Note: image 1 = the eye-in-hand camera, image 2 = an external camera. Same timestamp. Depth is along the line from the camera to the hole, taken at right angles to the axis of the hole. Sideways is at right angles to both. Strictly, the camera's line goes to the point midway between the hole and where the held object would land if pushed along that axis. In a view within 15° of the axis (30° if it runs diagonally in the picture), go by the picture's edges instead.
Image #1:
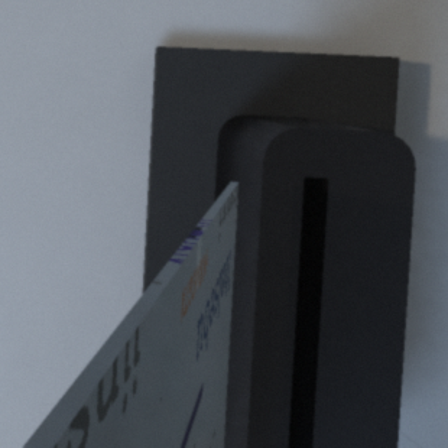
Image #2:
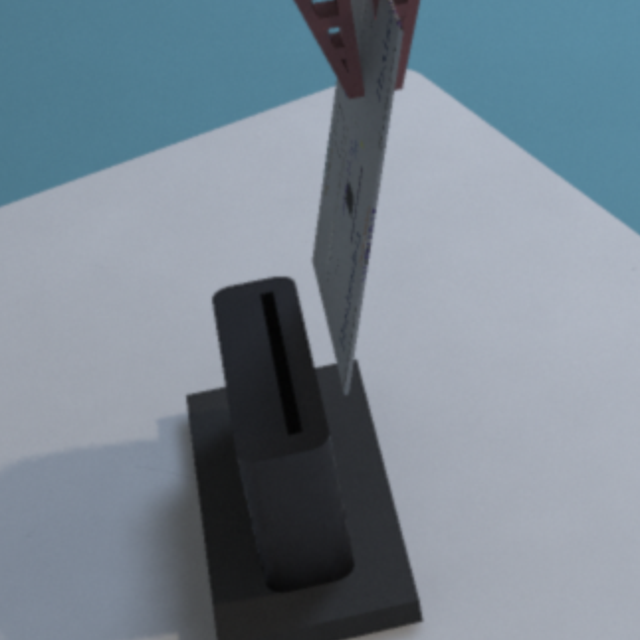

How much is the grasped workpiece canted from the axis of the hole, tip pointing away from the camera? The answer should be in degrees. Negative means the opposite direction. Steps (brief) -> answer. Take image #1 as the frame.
Tip at [223, 394]
10 mm back along its center line: [214, 428]
If it were straight, that would be at [238, 432]
The difference has a component of 12.4 px towards the camera
At about 8.87 px/mm, that's 12.4 / 8.87 = 1.4 mm
Its tail end leans asin(1.4 / 10) = 8° that way, so its tip points away from the camera
So: 8
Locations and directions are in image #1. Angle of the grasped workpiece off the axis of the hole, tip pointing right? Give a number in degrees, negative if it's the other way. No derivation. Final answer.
13
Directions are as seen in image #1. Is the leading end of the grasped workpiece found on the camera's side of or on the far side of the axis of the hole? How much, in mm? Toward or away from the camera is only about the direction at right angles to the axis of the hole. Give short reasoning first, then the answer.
Image #1: tip at [223, 394], hole at [304, 385]
Image #2: tip at [329, 325], hole at [280, 359]
Let g be the gap along the axis, d the offset away from image #1's camera, and s the offset to the right in image #1
s ≈ -9.8 mm
In image #1 it looks -3.9 mm out along the axis: 0.45 g + 0.89 d + 0.09 s = -3.9
In image #2 it looks 5.3 mm out along the axis: 0.82 g + 0.49 d - 0.3 s = 5.3
Solving: g = 7.0 mm, d = -6.9 mm
So: camera's side, 6.9 mm
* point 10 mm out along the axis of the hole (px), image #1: [327, 419]
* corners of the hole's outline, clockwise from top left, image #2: [259, 293], [273, 291], [302, 432], [287, 435]
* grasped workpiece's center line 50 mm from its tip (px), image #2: [357, 128]
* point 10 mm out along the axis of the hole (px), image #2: [272, 323]
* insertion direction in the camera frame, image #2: [0.07, 0.85, 0.53]
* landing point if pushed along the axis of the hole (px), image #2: [333, 350]
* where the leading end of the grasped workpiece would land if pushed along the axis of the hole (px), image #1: [214, 371]
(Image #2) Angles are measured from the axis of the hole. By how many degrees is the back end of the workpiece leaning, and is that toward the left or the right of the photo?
15°, toward the right.
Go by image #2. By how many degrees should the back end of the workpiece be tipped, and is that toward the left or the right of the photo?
15°, toward the left.
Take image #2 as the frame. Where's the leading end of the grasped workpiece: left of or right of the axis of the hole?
right
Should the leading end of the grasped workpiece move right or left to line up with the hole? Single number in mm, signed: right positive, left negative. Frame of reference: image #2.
-12.1
